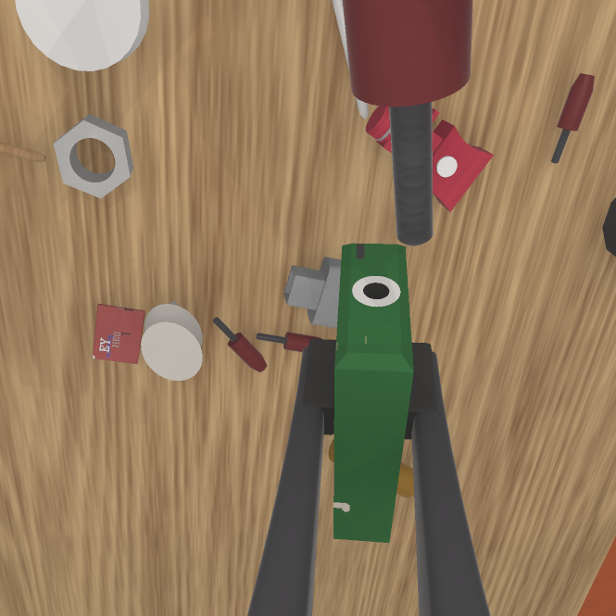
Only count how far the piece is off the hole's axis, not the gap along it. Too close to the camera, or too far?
Too close.
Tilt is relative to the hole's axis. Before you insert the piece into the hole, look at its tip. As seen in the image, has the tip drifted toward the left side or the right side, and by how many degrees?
The right side, 7 degrees
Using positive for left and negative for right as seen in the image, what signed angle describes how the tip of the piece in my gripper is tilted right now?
-7°
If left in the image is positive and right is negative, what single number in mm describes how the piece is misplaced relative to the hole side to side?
-5 mm
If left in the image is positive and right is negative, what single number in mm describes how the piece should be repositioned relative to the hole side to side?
+5 mm
